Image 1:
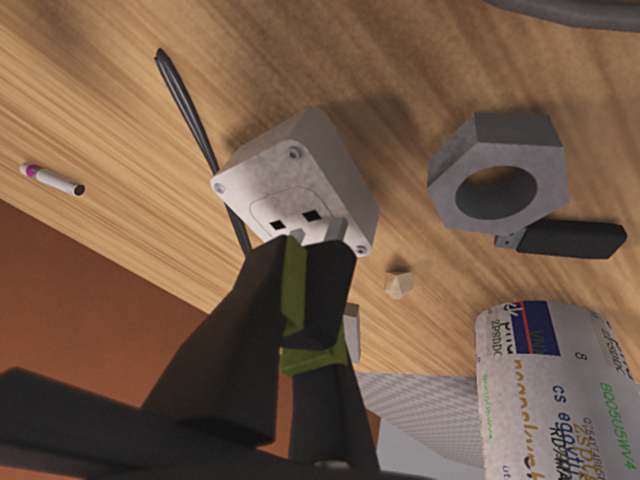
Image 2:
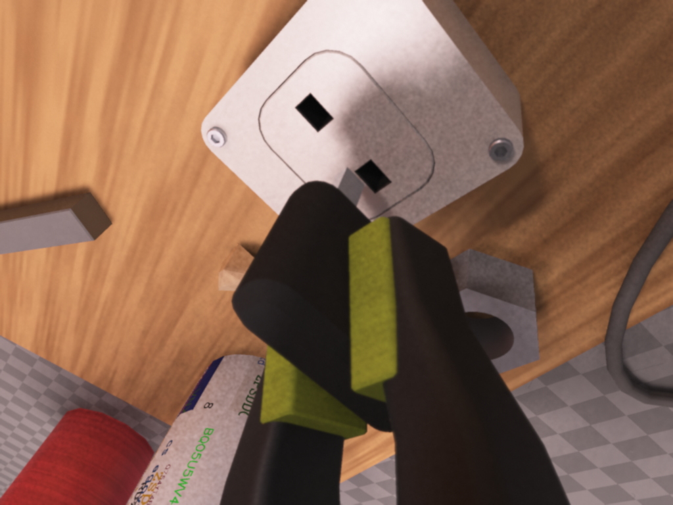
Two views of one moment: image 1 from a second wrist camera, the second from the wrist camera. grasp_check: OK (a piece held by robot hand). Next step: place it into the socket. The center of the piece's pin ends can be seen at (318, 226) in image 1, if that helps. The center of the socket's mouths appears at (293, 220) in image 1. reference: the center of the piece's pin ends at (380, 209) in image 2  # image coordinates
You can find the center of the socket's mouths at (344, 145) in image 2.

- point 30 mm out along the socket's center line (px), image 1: (268, 271)
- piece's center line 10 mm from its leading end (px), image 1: (311, 243)
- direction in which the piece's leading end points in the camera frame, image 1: [0.28, -0.74, 0.61]
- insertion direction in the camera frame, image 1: [0.30, -0.75, 0.59]
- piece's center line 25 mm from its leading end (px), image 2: (360, 274)
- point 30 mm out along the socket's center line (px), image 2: (308, 211)
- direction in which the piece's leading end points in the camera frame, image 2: [0.24, -0.63, 0.74]
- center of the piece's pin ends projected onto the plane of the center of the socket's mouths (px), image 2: (385, 194)
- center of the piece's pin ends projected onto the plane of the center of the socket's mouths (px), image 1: (323, 214)
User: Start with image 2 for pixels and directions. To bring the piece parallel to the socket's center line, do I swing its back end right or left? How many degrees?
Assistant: 1 degree left
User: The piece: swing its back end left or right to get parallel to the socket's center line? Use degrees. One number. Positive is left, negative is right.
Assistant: 1
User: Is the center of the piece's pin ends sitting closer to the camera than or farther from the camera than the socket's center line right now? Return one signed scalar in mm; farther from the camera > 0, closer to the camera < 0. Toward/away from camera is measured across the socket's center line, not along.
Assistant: 8
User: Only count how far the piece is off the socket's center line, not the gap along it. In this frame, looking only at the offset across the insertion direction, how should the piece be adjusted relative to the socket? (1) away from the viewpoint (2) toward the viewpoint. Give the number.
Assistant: 2
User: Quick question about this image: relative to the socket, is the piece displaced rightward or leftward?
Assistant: It's displaced rightward.
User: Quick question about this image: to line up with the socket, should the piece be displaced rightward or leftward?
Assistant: It should be displaced leftward.
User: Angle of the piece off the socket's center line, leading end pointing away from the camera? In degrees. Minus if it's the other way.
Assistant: 0
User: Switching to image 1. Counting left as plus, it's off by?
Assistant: -11 mm
